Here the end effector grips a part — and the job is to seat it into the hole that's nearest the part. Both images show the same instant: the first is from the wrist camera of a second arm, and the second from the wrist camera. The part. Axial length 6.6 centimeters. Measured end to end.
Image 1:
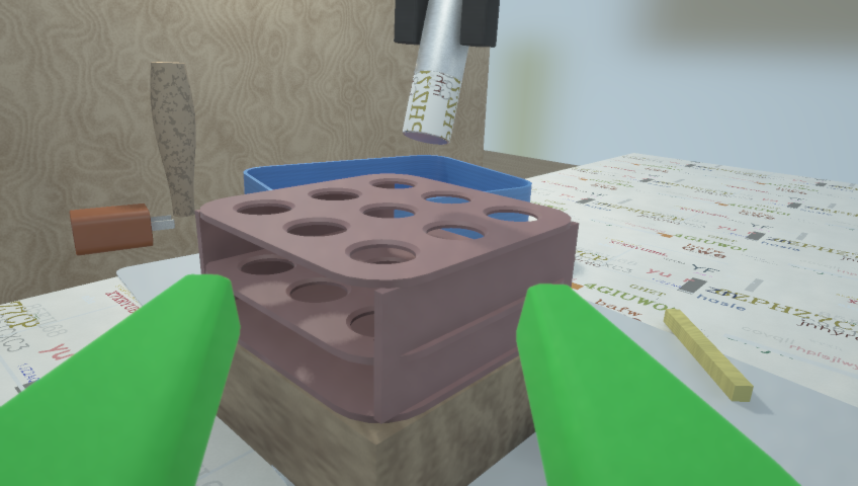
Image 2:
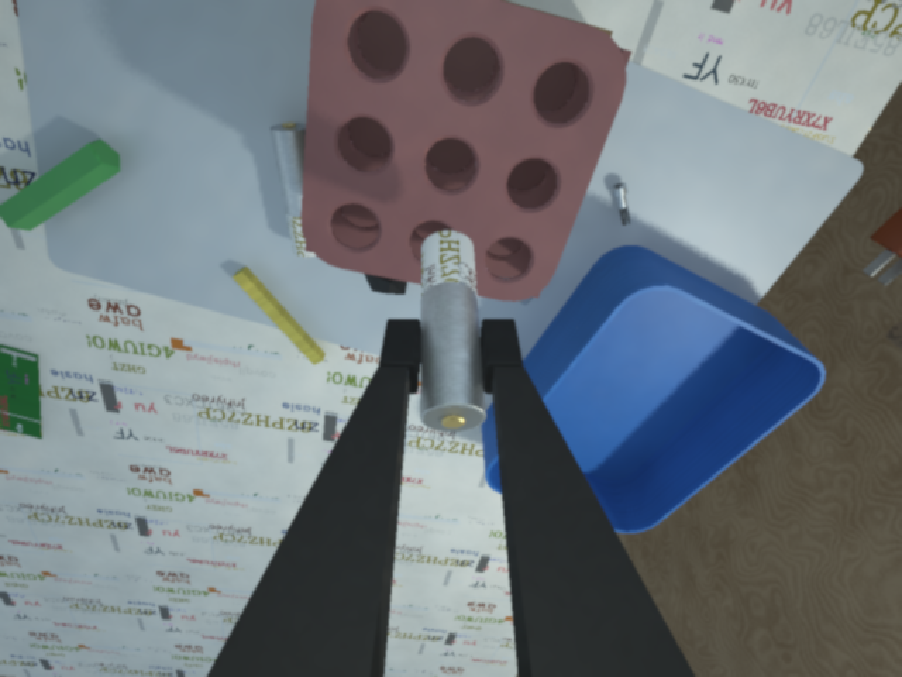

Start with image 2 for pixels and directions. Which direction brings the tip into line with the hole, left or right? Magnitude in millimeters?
6 mm left
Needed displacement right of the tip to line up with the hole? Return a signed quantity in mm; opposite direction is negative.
-6
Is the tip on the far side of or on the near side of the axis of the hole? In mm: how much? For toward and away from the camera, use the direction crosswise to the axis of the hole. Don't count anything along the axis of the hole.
9 mm to the near side
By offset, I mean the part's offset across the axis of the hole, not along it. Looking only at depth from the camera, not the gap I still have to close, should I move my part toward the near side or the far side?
Toward the far side.
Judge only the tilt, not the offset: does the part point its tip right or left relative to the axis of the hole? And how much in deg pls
2° left
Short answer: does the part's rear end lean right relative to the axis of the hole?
yes
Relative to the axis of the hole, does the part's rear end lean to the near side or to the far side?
far side
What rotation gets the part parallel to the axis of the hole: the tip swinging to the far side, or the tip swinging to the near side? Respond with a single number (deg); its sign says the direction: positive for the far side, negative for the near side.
21
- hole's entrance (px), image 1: (447, 196)
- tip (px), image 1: (425, 138)
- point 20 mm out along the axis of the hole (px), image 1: (449, 146)
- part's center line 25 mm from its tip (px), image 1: (438, 73)
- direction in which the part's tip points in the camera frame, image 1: [-0.20, 0.98, -0.02]
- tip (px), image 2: (447, 249)
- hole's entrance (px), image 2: (432, 244)
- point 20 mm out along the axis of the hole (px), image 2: (431, 267)
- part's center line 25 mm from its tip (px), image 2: (449, 305)
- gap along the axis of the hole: 23 mm
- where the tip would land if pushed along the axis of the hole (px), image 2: (447, 224)
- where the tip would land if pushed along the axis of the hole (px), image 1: (423, 198)
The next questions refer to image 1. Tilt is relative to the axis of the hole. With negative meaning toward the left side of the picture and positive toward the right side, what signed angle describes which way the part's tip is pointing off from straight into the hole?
-9°
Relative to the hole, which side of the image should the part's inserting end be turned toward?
Right
